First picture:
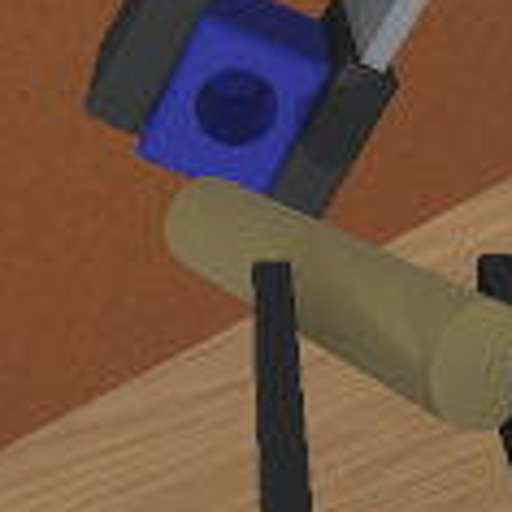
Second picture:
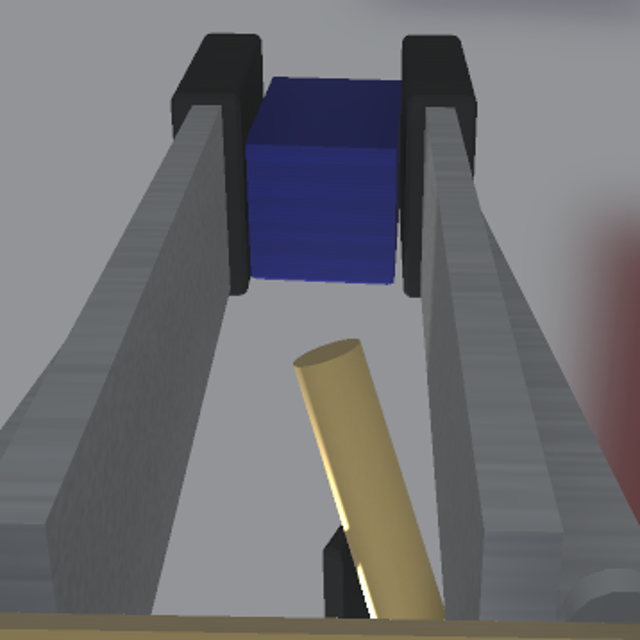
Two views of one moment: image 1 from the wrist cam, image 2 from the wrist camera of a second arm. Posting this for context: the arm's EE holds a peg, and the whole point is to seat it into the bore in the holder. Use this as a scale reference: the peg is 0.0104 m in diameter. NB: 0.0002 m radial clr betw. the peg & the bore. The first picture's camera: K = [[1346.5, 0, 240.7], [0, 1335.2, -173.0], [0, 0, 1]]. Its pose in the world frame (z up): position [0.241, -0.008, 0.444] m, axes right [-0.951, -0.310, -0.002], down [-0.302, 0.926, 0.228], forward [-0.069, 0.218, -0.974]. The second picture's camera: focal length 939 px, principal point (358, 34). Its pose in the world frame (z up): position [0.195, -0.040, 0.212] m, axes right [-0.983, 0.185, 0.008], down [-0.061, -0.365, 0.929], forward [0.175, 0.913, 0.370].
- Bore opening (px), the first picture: (236, 107)
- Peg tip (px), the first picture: (207, 222)
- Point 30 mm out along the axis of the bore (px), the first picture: (238, 218)
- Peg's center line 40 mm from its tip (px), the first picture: (412, 329)
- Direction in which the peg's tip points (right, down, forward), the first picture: [-0.46, 0.03, 0.88]
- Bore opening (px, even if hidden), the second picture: (329, 244)
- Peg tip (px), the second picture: (326, 352)
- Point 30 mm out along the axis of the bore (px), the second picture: (331, 425)
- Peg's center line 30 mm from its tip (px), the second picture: (389, 555)
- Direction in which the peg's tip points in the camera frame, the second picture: [-0.31, -0.95, 0.08]
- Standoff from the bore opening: 21.9 mm
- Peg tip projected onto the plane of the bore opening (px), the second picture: (325, 222)
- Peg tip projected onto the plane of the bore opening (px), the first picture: (209, 141)
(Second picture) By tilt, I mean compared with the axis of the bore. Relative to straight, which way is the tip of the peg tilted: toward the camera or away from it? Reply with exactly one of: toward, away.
away
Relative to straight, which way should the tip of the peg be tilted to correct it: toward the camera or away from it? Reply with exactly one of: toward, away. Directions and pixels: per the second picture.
toward
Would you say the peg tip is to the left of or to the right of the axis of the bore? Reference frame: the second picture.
Left
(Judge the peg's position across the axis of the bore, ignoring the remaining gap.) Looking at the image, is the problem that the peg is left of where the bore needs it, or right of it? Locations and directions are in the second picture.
It's left of it.
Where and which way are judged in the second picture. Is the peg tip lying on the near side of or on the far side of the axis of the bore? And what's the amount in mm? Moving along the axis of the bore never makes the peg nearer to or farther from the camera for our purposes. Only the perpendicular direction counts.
Far side, 5.8 mm
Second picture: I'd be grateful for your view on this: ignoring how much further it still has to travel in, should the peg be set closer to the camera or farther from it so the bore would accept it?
closer
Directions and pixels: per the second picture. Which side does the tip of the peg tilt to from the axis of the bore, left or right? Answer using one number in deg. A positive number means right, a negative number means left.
-17
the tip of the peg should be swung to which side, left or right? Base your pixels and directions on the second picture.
right
